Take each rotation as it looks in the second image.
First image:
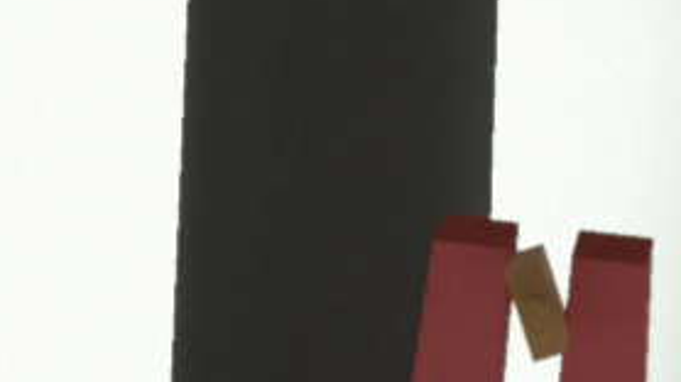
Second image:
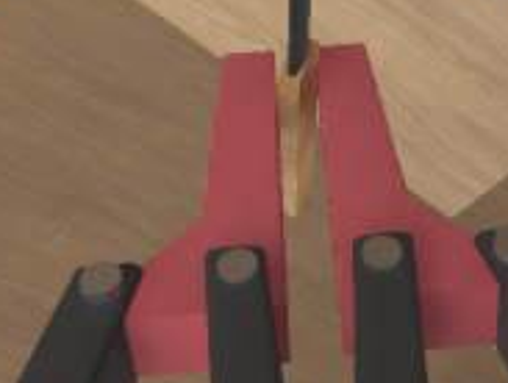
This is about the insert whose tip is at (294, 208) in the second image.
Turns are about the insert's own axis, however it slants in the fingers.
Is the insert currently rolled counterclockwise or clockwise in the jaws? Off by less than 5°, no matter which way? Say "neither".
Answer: Clockwise
